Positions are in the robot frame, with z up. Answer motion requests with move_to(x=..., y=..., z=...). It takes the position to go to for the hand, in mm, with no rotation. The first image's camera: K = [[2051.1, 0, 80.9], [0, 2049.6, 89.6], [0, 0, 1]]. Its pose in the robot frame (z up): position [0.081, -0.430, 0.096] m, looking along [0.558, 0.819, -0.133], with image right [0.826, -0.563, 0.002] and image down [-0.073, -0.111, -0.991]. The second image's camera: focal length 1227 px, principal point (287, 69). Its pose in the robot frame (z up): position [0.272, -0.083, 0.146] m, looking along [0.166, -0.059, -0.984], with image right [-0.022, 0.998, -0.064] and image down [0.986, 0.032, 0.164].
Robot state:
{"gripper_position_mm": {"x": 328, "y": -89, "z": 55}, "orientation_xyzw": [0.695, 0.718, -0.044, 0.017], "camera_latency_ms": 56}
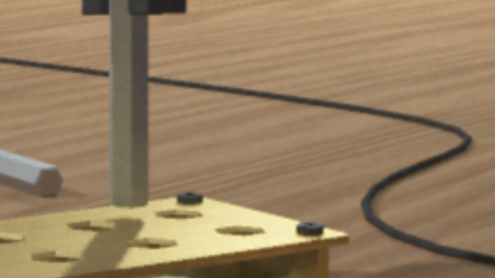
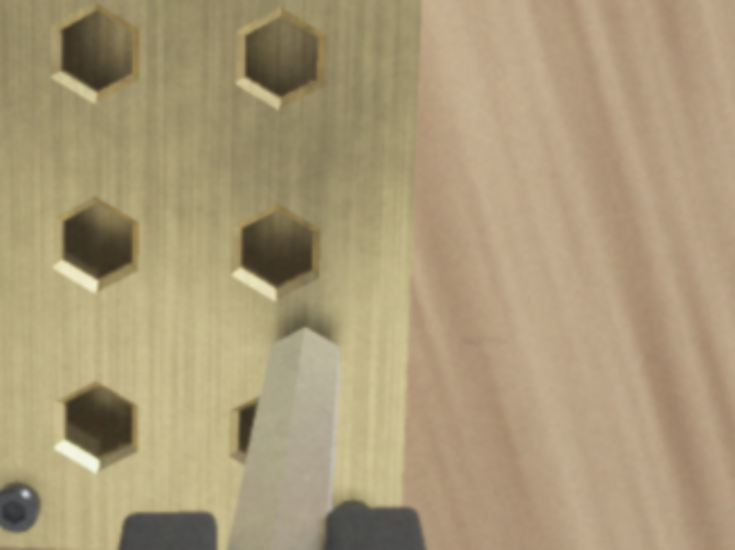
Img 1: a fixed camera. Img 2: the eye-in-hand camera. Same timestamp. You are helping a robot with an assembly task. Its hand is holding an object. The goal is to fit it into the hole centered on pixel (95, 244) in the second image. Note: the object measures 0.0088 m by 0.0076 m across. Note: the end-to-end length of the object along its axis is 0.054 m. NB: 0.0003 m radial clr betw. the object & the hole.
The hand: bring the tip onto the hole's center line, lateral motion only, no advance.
move_to(x=316, y=-113, z=55)
